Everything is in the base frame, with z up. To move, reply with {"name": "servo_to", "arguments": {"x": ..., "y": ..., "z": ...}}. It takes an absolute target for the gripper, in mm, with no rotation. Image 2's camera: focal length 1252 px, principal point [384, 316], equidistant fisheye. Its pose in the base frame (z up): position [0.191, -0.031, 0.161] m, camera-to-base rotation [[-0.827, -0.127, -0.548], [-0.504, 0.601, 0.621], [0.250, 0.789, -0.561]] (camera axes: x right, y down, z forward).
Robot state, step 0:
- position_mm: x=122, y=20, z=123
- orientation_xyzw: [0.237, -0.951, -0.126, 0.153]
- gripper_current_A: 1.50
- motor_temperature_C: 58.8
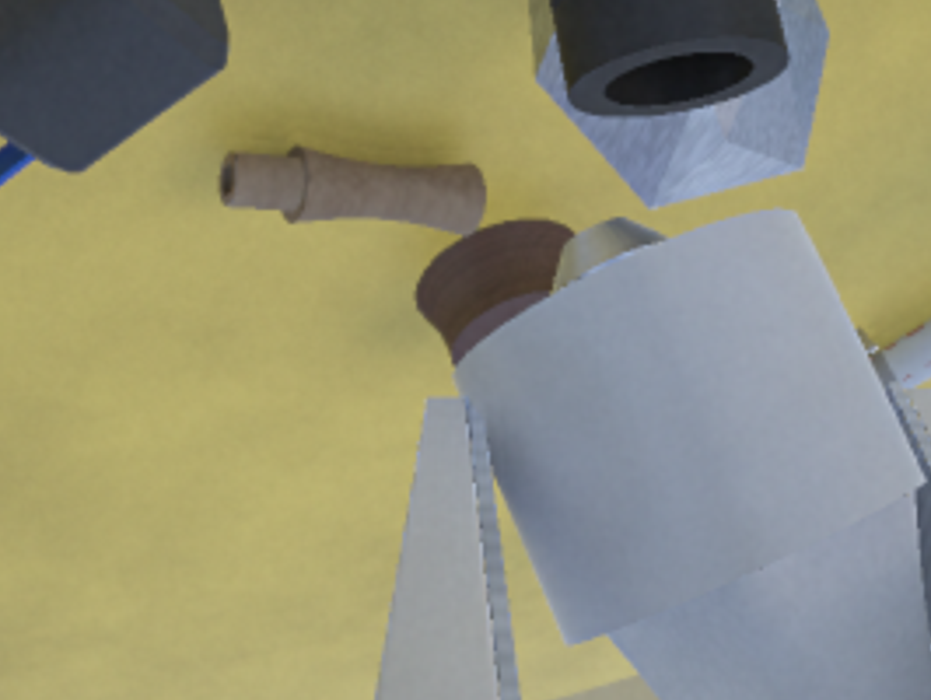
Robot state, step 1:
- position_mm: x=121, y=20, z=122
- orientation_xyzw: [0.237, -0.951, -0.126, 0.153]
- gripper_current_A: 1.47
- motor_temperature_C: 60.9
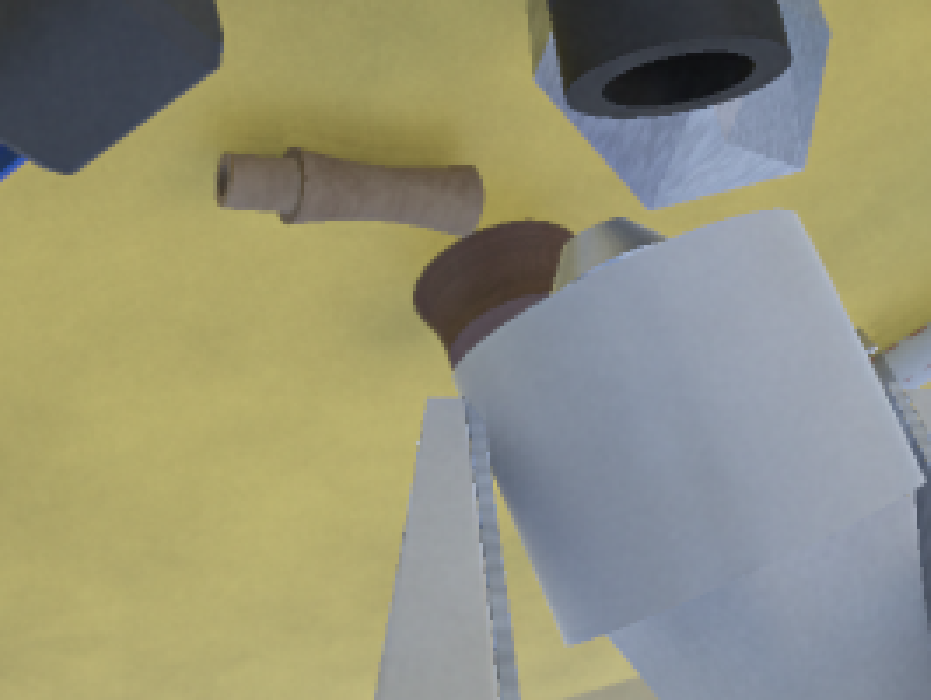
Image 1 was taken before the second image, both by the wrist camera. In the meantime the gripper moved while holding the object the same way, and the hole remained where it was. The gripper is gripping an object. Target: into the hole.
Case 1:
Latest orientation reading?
[0.237, -0.951, -0.126, 0.153]

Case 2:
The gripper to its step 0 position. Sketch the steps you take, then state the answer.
Now at x=121, y=20, z=122
Move by x=1, y=0, z=1
x: 121 + 1 = 122
y: 20 + 0 = 20
z: 122 + 1 = 123
Final answer: {"name": "servo_to", "arguments": {"x": 122, "y": 20, "z": 123}}

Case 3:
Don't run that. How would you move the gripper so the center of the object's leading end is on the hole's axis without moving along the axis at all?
{"name": "servo_to", "arguments": {"x": 113, "y": 15, "z": 123}}
